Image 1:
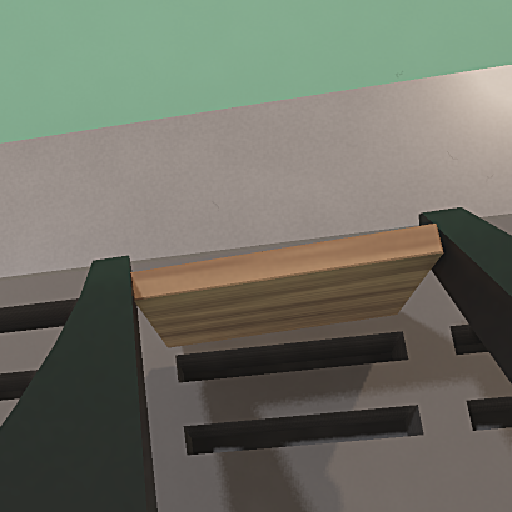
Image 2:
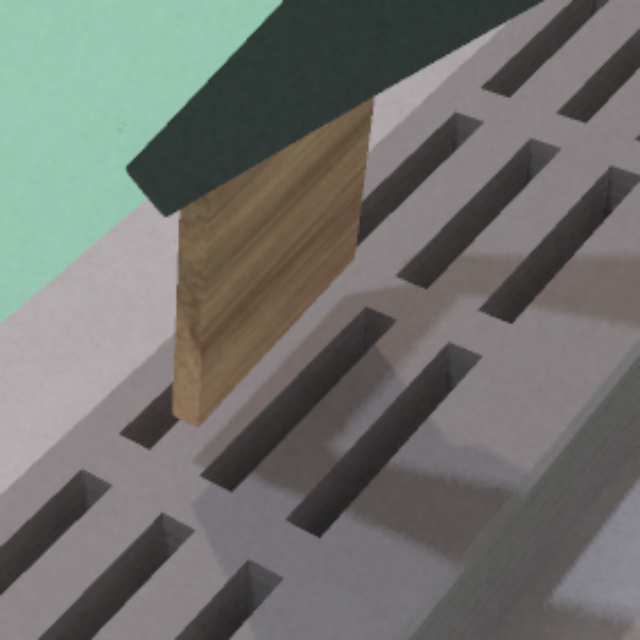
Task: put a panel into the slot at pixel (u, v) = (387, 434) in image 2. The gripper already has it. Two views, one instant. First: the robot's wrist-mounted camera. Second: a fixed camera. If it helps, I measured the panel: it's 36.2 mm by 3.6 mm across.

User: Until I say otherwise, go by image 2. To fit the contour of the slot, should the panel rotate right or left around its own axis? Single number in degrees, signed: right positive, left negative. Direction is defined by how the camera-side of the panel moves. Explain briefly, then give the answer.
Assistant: Across its leading end, its midline runs from [254, 328] to [279, 340]
Matched to the slot, that would run from [255, 328] to [279, 340]
So it's rolled about 2° right
=> -2

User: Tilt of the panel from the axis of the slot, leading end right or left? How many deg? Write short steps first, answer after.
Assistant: Leading end at [267, 334]
20 mm back along its center line: [277, 211]
If it were straight, that would be at [267, 206]
The difference has a component of 10.0 px right
At about 8.78 px/mm, that's 10.0 / 8.78 = 1.1 mm
Its top leans asin(1.1 / 20) = 3° that way, so its leading end points left
=> 3 degrees left

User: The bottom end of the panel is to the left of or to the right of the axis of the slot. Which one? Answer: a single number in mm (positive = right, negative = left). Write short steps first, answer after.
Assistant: Leading end at [267, 334], slot at [387, 434]
Gap along the axis ≈ 8.8 mm
Pushed straight in, it lands at [267, 386]
Its miss has a component of 122.1 px left
Scale that way ≈ 8.29 px/mm
Offset = 122.1 / 8.29 = 14.7 mm
=> -14.7

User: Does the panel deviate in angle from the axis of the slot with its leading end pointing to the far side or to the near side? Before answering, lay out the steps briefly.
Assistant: If it were straight, the panel would be seen about 48° from end-on
It's seen about 45° from end-on
Its top leans 48 - 45 = 3° to the near side, so its leading end points to the far side
=> far side

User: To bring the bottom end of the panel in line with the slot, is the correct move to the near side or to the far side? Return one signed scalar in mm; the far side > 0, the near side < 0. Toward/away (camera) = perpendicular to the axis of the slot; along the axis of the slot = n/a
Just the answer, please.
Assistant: -7.5

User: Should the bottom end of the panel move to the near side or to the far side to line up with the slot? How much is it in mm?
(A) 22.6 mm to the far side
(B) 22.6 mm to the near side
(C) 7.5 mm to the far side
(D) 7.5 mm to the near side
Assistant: D

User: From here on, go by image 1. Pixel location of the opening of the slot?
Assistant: [300, 430]

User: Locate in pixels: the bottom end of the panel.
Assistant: [277, 321]

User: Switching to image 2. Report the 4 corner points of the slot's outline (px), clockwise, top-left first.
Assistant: [448, 341], [483, 356], [319, 538], [284, 520]

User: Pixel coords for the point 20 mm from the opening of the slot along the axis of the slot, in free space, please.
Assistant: [395, 311]

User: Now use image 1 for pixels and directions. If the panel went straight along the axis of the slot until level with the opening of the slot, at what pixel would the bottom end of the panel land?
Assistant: [277, 332]

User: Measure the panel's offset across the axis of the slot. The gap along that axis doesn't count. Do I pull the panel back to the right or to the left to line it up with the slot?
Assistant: right

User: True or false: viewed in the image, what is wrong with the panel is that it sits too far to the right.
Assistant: False
